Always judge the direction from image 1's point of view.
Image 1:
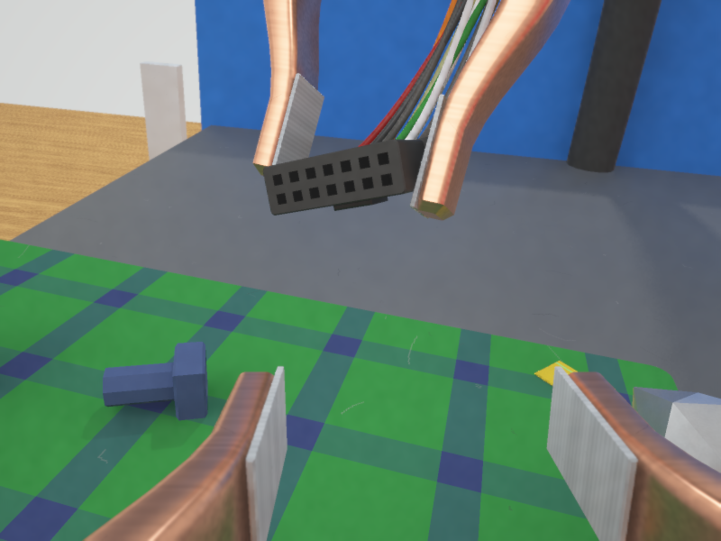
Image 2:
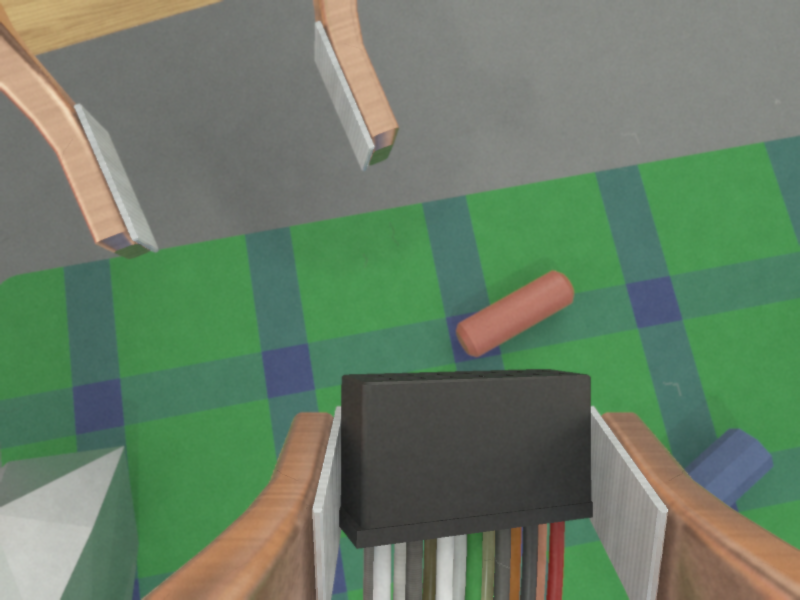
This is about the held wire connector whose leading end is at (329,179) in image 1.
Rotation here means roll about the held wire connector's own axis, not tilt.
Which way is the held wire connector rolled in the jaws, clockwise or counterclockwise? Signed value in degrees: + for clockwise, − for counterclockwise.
-20
